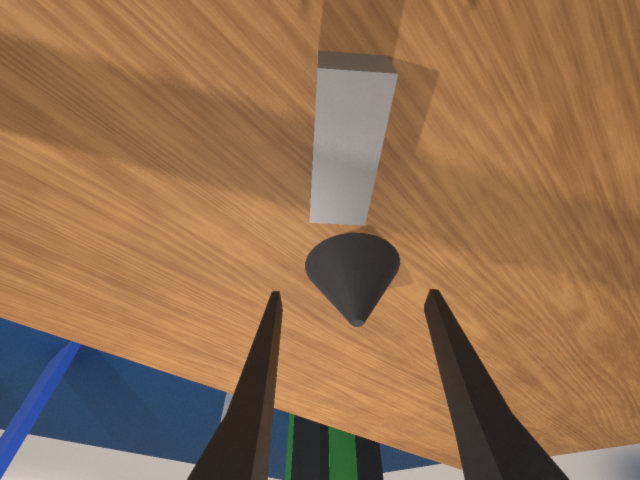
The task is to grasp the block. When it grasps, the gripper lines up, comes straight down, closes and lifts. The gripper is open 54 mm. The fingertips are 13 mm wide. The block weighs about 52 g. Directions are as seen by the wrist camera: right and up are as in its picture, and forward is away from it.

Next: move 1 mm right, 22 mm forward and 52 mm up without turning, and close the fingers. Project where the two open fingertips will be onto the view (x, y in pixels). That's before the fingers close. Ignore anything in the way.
(289, 173) and (411, 170)

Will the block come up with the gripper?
No

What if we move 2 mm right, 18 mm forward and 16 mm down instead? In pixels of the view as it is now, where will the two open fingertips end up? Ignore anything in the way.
(290, 327) and (416, 326)

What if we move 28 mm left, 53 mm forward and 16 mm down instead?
(242, 310) and (341, 309)
